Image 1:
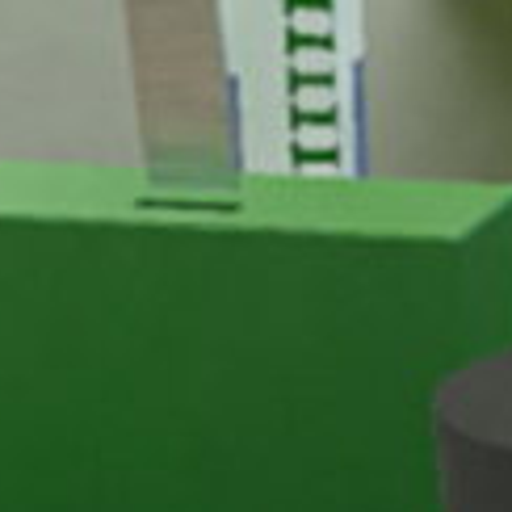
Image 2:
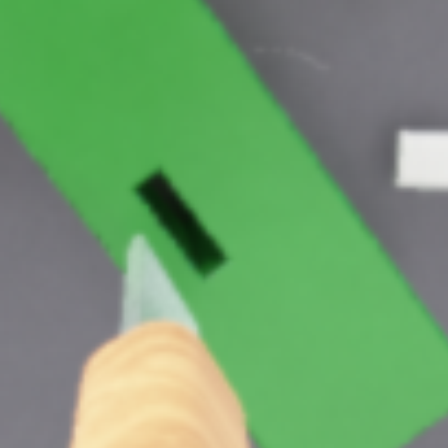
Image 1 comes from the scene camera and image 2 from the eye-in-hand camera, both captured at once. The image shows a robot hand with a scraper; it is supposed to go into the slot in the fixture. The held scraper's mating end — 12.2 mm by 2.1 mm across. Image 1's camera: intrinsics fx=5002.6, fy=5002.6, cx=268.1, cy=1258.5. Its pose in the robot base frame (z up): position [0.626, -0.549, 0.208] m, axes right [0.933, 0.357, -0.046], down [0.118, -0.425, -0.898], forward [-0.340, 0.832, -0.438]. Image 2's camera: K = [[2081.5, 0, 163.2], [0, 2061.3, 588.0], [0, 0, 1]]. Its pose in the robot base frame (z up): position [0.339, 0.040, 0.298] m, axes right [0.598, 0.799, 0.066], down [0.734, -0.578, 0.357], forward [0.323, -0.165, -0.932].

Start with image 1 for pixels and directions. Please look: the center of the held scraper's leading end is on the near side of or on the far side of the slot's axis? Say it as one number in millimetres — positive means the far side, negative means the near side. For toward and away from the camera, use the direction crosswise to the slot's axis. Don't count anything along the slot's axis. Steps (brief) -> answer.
Leading end at (194, 189), slot at (188, 204)
Gap along the axis ≈ 3.4 mm
Pushed straight in, it lands at (195, 216)
Its miss has a component of 12.3 px to the near side
Scale that way ≈ 2.0 px/mm
Offset = 12.3 / 2.0 = 6.2 mm
Answer: -6.2

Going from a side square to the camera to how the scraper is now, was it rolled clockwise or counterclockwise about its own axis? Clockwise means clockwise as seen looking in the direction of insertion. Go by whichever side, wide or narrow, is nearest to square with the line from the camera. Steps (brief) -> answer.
Across its leading end, its midline runs from (151, 188) to (237, 190)
Square to the camera, that would run from (145, 195) to (242, 183)
So it's rolled about 29° clockwise
Answer: clockwise

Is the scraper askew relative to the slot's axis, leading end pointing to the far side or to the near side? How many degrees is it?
far side, 1°

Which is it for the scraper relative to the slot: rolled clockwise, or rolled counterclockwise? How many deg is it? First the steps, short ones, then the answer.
Across its leading end, its midline runs from (151, 188) to (237, 190)
Matched to the slot, that would run from (149, 190) to (239, 189)
So it's rolled about 6° clockwise
Answer: clockwise, 6°
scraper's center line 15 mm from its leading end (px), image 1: (179, 69)
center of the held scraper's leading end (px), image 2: (163, 279)
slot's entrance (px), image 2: (182, 225)
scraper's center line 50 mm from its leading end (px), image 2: (163, 381)
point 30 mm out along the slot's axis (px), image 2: (203, 279)
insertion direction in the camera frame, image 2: [-0.07, -0.36, 0.93]
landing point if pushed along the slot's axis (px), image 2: (161, 273)

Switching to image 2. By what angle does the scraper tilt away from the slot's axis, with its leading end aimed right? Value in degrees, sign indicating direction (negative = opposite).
4

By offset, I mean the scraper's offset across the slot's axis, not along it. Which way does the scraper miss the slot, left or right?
left

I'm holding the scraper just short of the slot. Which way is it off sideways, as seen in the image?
Left.
